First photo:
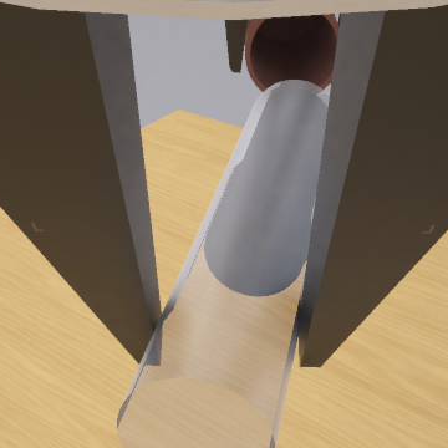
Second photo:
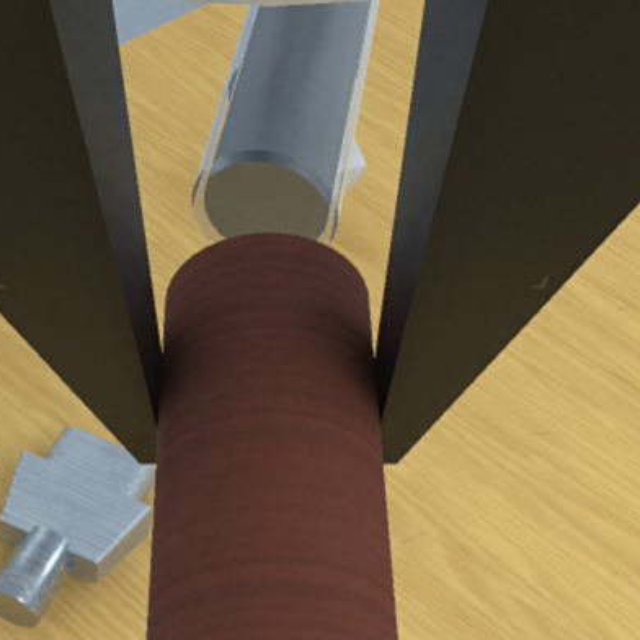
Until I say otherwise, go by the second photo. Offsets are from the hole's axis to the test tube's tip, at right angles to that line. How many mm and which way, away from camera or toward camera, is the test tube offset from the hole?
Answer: 8.3 mm away from the camera.

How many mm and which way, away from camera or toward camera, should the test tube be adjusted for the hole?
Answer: 8.3 mm toward the camera.

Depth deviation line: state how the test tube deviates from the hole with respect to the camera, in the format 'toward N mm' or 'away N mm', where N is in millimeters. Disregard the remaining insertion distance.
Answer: away 8.3 mm

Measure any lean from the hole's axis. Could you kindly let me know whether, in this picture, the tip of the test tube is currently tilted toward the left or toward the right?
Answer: The tip is tilted toward the left.

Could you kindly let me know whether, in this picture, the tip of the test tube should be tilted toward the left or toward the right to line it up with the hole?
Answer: The tip should be tilted toward the right.

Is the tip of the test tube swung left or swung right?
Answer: It's swung left.

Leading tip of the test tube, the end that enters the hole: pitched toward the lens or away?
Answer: Toward the lens

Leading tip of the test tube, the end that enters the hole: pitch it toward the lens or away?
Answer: Away

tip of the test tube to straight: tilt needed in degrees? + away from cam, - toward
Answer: +1.5°
